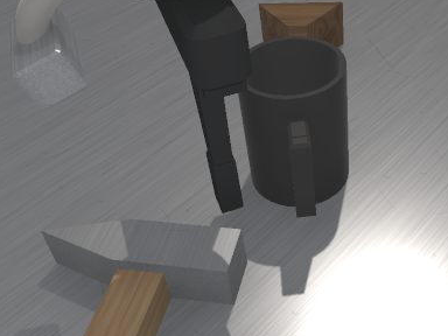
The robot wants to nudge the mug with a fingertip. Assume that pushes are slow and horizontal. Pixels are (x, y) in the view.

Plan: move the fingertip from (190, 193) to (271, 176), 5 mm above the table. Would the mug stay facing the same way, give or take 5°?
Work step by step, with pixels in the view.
In the view, it goes mostly right.
The center of mass is at (297, 134). Projected to the push's height, it's at (300, 171).
The push's line passes through the center of mass.
Pushing right, through the center of mass, slides it with almost no turn.
Answer: Yes
